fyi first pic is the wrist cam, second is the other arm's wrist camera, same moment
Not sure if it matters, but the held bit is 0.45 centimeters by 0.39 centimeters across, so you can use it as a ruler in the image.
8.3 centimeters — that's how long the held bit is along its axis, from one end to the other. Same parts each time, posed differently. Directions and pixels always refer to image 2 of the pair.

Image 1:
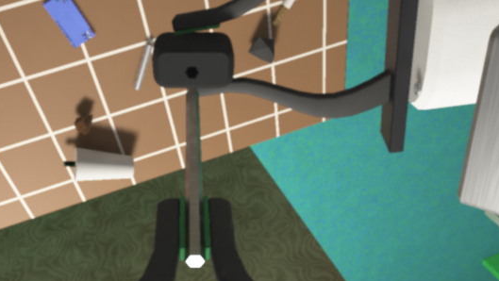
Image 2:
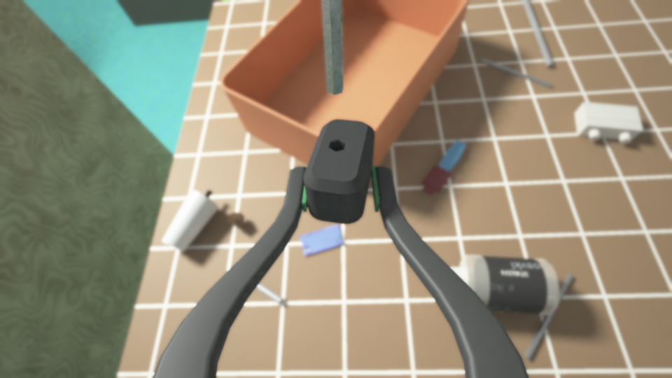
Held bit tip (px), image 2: (335, 90)
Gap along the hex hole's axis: 18 mm

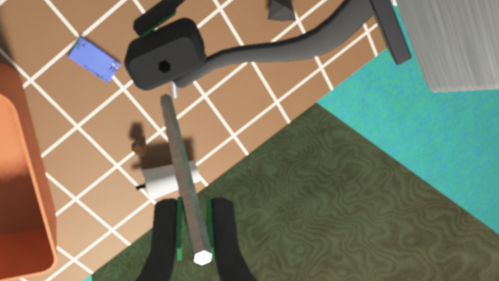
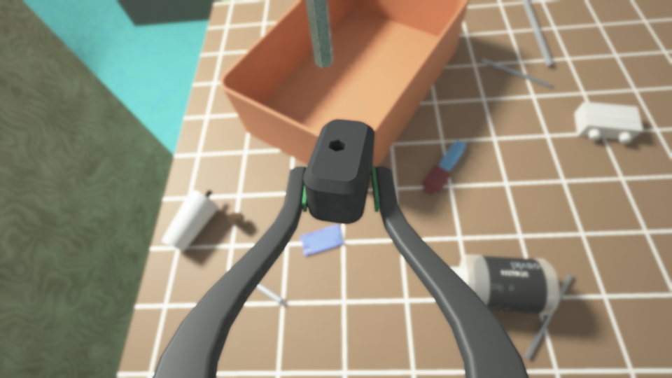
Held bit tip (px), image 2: (324, 62)
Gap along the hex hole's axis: 26 mm
